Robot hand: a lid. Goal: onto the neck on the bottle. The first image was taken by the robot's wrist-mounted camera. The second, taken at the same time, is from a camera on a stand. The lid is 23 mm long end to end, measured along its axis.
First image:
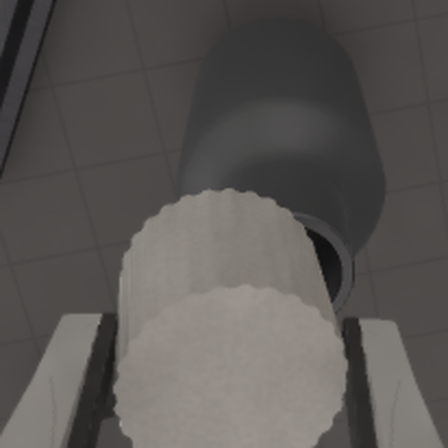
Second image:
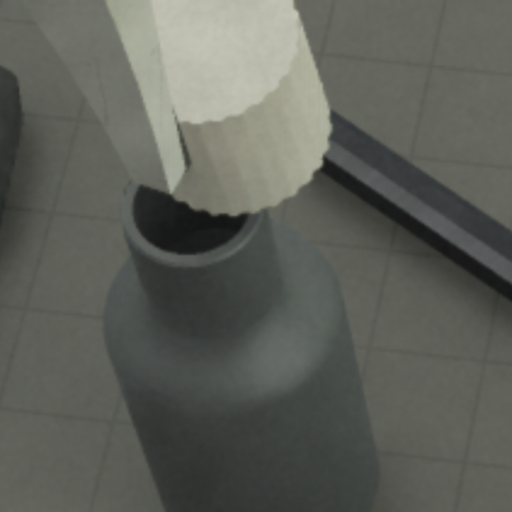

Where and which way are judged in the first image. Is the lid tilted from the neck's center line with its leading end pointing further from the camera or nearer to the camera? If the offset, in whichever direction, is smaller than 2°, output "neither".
neither
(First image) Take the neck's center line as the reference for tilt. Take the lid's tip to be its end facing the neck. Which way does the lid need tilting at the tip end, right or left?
Right
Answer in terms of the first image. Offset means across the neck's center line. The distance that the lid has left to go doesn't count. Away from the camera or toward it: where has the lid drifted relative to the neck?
Toward it
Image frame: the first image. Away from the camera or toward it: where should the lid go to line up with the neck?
Away from it
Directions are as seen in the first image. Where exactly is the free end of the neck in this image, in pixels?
[285, 276]
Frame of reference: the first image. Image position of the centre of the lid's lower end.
[220, 276]
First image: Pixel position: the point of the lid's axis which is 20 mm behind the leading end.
[232, 371]
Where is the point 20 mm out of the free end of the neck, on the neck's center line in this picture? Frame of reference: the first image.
[288, 363]
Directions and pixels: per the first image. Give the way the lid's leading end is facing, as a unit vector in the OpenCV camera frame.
[-0.21, -0.32, 0.92]
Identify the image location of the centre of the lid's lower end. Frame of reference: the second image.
[238, 132]
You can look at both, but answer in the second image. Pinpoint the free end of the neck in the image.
[191, 205]
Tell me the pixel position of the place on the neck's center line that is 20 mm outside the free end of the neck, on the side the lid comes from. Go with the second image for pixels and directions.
[165, 113]
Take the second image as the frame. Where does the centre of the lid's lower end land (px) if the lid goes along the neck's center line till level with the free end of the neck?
[246, 164]
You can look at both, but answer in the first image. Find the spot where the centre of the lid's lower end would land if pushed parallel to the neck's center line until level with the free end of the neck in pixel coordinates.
[222, 249]
